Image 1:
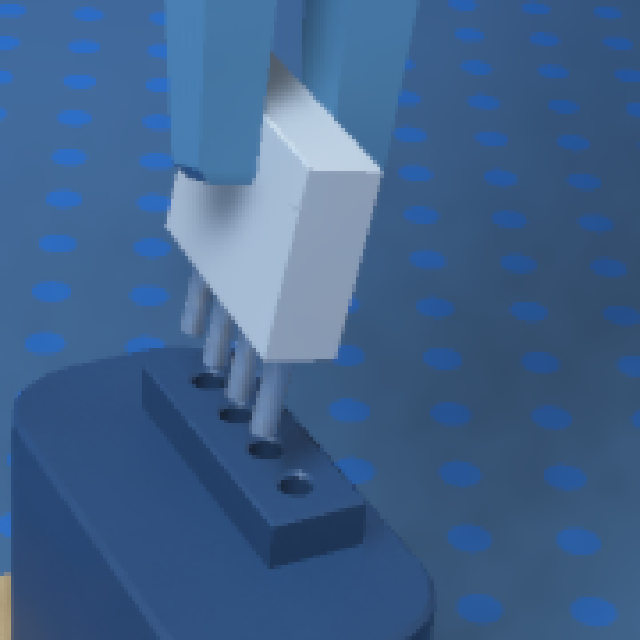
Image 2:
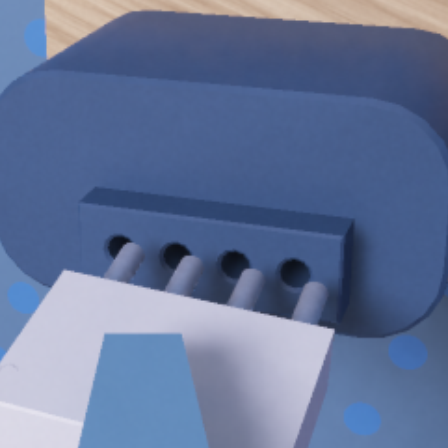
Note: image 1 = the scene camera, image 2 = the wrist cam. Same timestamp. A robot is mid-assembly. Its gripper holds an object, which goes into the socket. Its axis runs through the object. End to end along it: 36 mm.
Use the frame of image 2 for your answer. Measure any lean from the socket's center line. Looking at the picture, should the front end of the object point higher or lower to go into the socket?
lower
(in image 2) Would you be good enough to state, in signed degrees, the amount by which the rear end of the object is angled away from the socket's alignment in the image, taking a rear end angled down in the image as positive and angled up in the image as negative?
+9.7°
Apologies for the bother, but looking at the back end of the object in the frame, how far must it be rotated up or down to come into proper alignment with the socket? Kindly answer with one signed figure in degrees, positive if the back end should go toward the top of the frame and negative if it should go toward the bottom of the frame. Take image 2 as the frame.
+9.7°
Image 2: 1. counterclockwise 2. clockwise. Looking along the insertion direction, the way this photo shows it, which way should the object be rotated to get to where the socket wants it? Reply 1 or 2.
1
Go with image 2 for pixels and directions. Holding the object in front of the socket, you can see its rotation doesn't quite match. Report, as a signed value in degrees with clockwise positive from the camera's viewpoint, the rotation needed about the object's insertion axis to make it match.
-5.0 degrees
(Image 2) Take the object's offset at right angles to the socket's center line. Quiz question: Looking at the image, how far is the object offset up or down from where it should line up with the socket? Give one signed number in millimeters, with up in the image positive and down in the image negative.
+2 mm
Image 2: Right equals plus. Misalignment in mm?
4 mm
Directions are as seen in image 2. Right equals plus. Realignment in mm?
-4 mm
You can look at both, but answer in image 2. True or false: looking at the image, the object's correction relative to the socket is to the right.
False
